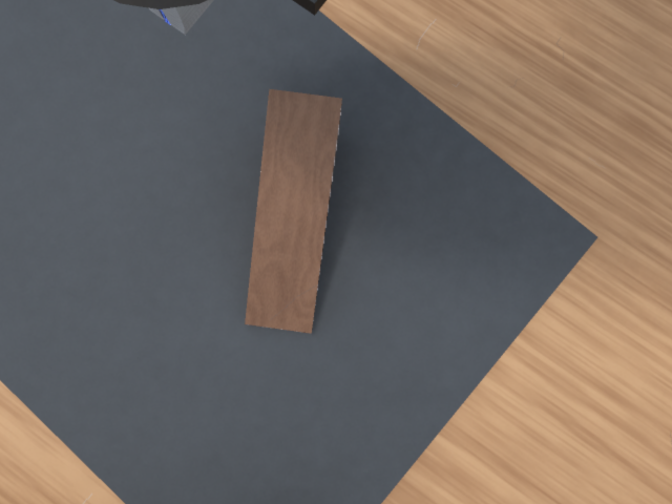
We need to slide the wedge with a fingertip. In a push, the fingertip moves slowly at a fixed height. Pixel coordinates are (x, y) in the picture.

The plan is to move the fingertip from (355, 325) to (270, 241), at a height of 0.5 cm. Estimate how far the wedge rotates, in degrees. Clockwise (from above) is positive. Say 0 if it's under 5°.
39
